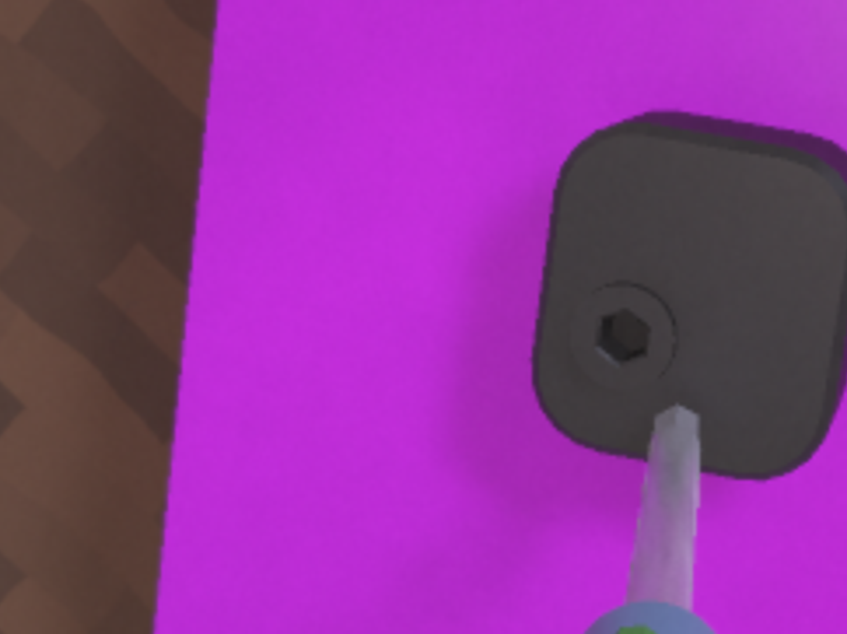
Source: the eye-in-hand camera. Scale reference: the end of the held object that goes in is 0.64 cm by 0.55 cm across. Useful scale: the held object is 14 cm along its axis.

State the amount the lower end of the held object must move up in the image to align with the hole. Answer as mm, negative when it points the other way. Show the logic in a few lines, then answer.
Tip at (677, 427), hole at (621, 338)
Gap along the axis ≈ 0.6 mm
Pushed straight in, it lands at (678, 426)
Its miss has a component of 85.9 px down in the image
Scale that way ≈ 7.61 px/mm
Offset = 85.9 / 7.61 = 11.3 mm
Final answer: 11.3
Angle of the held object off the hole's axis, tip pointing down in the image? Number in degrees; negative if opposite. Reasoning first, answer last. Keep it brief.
Tip at (677, 427)
50 mm back along its center line: (661, 570)
If it were straight, that would be at (581, 554)
The difference has a component of 14.0 px down in the image
At about 9.59 px/mm, that's 14.0 / 9.59 = 1.5 mm
Its tail end leans asin(1.5 / 50) = 2° that way, so its tip points up in the image
Final answer: -2
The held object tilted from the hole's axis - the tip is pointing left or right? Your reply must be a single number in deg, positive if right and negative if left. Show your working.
Tip at (677, 427)
50 mm back along its center line: (661, 570)
If it were straight, that would be at (581, 554)
The difference has a component of 78.9 px right
At about 9.72 px/mm, that's 78.9 / 9.72 = 8.1 mm
Its tail end leans asin(8.1 / 50) = 9° that way, so its tip points left
Final answer: -9
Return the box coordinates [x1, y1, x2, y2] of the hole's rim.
[597, 312, 646, 363]
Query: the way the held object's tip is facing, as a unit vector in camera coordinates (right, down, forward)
[0.00, -0.16, 0.99]
